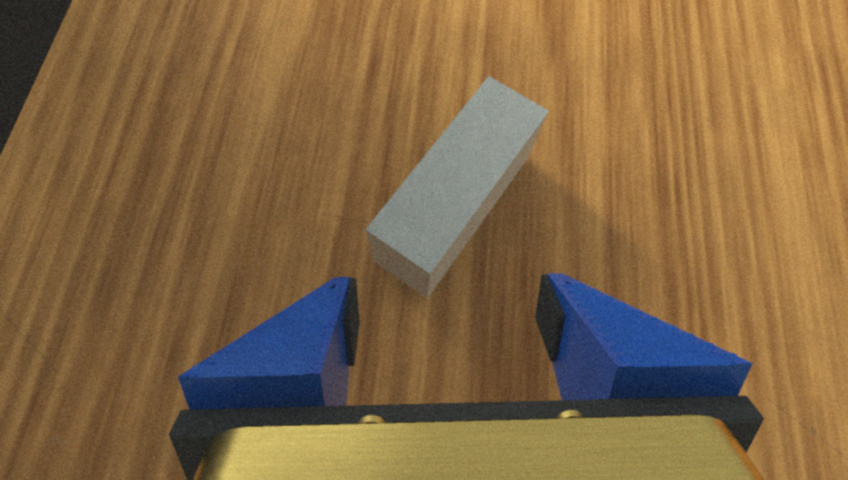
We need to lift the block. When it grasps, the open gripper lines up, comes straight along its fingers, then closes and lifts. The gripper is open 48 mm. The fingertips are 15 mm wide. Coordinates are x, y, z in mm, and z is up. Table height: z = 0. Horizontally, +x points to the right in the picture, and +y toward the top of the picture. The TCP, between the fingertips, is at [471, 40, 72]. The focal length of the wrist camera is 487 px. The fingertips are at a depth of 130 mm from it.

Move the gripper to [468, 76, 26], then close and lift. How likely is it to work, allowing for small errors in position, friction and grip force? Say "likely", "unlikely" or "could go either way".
could go either way
